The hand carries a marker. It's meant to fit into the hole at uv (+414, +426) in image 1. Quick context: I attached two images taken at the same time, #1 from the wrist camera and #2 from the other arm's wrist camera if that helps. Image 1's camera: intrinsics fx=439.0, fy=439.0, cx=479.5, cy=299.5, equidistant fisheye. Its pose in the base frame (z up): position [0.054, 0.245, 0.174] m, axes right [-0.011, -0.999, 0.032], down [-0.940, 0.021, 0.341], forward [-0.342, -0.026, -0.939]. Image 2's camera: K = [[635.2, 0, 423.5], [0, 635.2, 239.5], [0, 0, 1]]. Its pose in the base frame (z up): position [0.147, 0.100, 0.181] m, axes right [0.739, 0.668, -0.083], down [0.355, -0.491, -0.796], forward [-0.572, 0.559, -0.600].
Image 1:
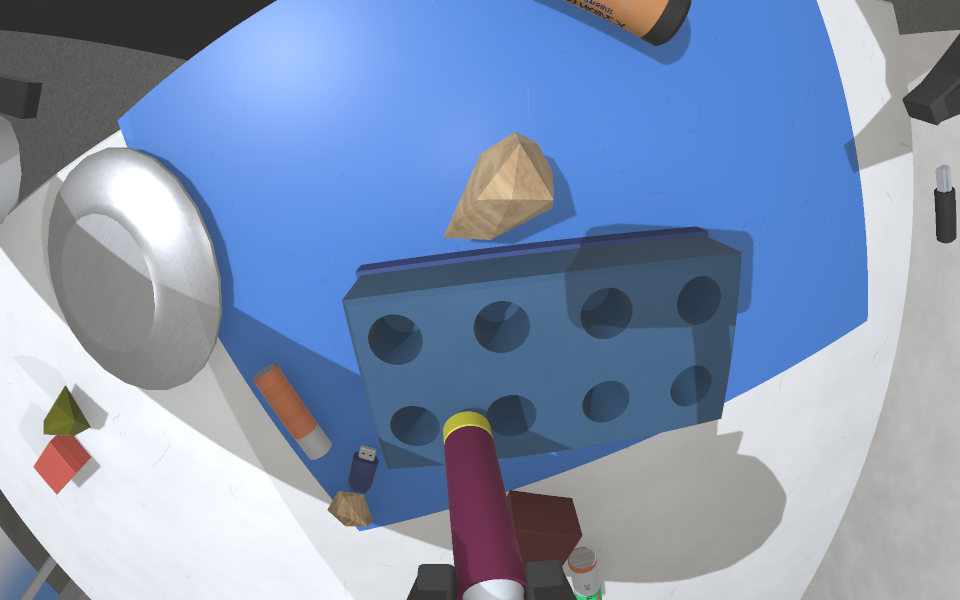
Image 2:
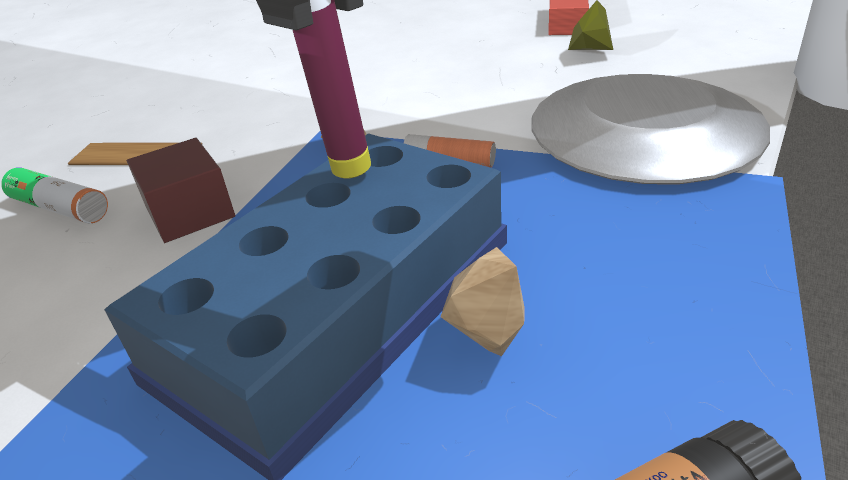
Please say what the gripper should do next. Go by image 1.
Swing the marker's rear end 5° left, pivoting on its leading end. Move the marker 19.0 mm left and 3.6 mm away from the camera. Then guide it straight in.
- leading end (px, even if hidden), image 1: [466, 429]
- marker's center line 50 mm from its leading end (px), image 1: [483, 534]
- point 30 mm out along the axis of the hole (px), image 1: [406, 481]
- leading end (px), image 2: [351, 168]
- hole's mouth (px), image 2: [382, 156]
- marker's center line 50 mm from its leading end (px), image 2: [324, 59]
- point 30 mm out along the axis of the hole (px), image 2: [373, 94]
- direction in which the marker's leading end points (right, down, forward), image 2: [0.13, 0.75, 0.65]
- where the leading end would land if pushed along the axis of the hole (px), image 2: [353, 175]
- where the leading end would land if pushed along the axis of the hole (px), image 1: [466, 423]
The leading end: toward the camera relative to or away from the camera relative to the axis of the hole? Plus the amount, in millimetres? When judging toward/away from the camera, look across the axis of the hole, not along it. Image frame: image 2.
toward, 13.3 mm
